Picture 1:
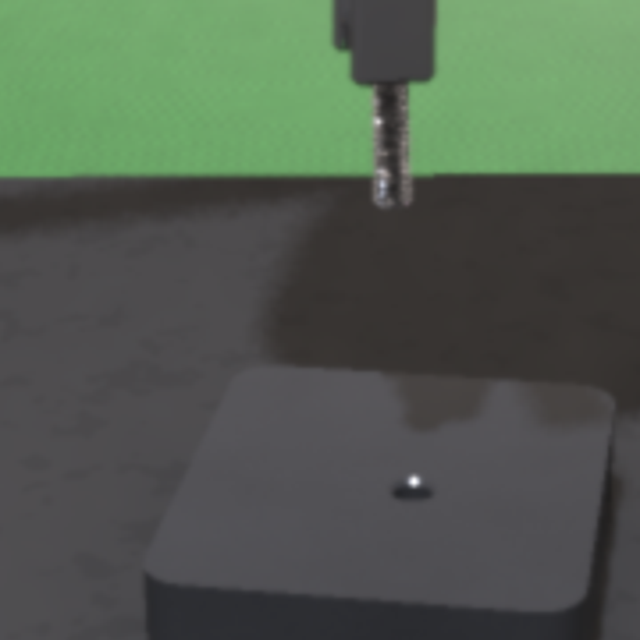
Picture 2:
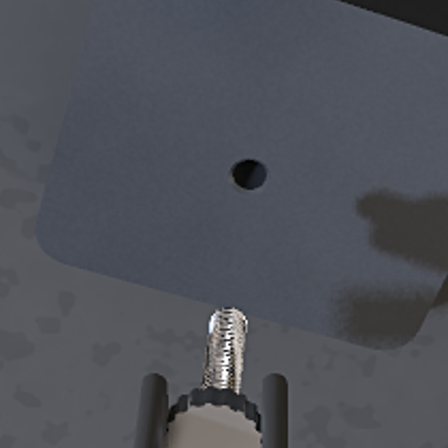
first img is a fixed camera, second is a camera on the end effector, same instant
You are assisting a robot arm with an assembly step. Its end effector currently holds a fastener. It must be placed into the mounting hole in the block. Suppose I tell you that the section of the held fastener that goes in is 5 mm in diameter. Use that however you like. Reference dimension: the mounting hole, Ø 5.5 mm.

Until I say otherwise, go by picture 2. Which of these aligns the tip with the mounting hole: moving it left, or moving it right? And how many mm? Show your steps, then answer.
Tip at [228, 321], mounting hole at [249, 176]
Gap along the axis ≈ 44.6 mm
Pushed straight in, it lands at [237, 159]
Its miss has a component of 13.2 px left
Scale that way ≈ 6.15 px/mm
Offset = 13.2 / 6.15 = 2.1 mm
Answer: Right, 2.1 mm

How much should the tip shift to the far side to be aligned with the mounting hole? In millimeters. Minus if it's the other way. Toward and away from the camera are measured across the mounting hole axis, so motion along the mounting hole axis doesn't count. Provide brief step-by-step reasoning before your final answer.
Picture 2: tip at [228, 321], mounting hole at [249, 176]
Picture 1: tip at [392, 201], mounting hole at [412, 489]
Let g be the gap along the axis, d the offset away from picture 2's camera, and s the offset to the right in picture 2
s ≈ -2.1 mm
In picture 2 it looks 19.4 mm out along the axis: 0.5 g + 0.87 d + 0.01 s = 19.4
In picture 1 it looks 38.2 mm out along the axis: 0.88 g + 0.06 d + 0.46 s = 38.2
Solving: g = 44.7 mm, d = -3.4 mm
Answer: 3.4
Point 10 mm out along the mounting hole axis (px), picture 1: [412, 426]
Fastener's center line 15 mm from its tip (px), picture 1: [390, 95]
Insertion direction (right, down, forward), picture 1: [0.01, 0.90, 0.44]
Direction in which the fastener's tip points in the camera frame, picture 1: [0.03, 0.88, 0.48]
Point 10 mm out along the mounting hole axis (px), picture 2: [248, 208]
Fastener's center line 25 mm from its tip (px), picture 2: [213, 438]
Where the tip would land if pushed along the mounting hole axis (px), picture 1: [392, 497]
